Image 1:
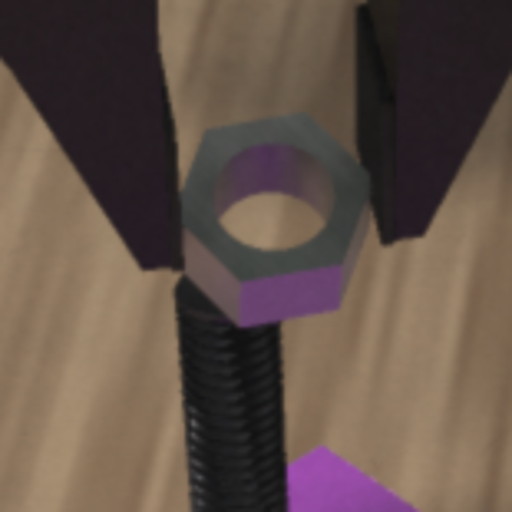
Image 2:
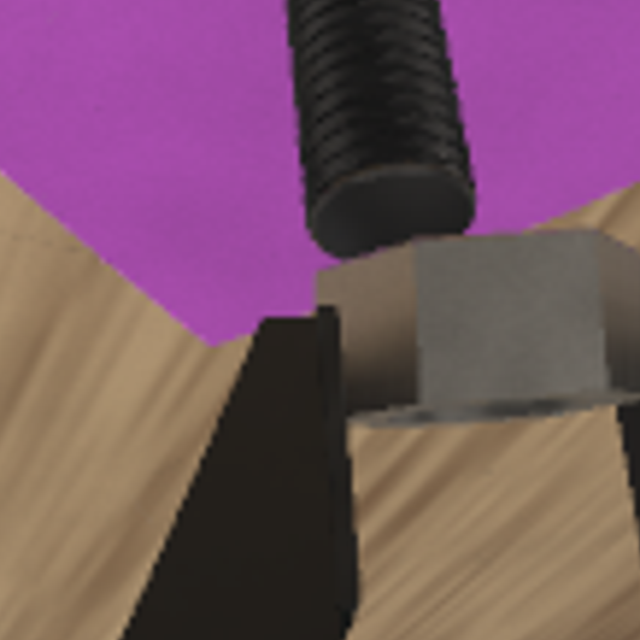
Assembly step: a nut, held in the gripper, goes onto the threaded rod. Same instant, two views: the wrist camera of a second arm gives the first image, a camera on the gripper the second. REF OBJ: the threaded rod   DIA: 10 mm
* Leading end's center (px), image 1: (271, 245)
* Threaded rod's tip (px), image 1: (226, 285)
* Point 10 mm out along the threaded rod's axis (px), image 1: (221, 194)
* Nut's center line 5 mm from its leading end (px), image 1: (272, 216)
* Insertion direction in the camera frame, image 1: [0.06, 0.69, 0.72]
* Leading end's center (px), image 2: (480, 261)
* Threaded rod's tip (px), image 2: (393, 222)
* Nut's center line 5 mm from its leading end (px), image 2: (486, 349)
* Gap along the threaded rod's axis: 3 mm
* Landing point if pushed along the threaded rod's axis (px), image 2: (471, 212)
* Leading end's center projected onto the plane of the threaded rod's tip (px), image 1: (273, 275)
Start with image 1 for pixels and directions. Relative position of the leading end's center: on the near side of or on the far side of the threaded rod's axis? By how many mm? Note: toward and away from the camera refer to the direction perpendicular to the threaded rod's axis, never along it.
1 mm to the far side
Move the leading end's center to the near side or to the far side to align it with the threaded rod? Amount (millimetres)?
1 mm to the near side
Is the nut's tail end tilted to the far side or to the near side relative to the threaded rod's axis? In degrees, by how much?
24° to the near side
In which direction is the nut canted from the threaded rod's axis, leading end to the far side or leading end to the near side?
Far side
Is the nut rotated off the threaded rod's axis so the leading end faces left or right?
Left
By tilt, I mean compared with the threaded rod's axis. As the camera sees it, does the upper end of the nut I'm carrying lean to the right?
Yes
